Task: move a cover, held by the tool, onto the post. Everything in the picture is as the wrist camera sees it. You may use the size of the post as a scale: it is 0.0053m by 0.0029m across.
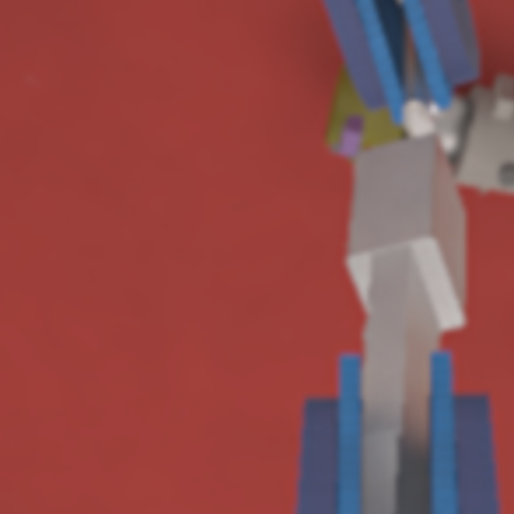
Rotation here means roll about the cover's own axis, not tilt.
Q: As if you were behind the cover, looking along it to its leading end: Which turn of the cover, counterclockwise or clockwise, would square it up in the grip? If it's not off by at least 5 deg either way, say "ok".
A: clockwise
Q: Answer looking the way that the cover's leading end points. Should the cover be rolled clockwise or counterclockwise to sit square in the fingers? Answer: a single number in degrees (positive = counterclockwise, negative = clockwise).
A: -16
